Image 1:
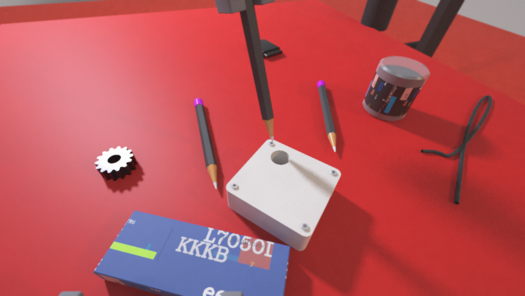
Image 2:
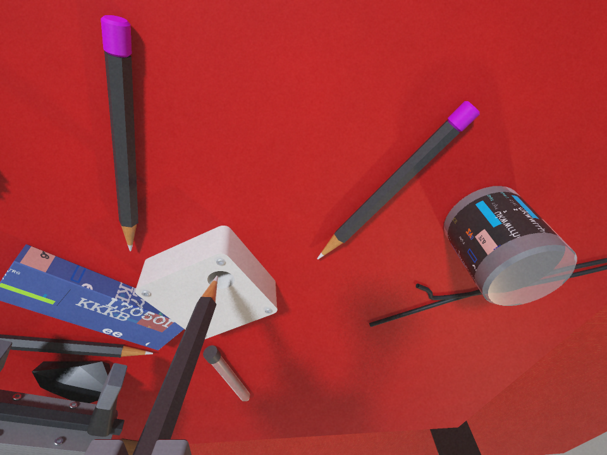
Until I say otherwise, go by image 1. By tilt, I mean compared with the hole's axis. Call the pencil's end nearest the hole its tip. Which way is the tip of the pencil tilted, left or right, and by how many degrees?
Right, 14 degrees
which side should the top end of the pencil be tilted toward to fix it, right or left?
right
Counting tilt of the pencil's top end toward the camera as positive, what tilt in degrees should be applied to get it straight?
7°
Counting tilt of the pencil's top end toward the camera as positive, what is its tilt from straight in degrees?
-7°
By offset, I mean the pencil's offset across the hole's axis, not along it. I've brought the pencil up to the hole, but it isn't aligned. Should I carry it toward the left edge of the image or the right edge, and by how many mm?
The right edge, 7.4 mm
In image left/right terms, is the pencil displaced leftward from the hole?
Yes
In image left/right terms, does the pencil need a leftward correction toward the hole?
No
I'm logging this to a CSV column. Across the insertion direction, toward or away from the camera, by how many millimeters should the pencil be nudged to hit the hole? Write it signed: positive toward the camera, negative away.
9.0
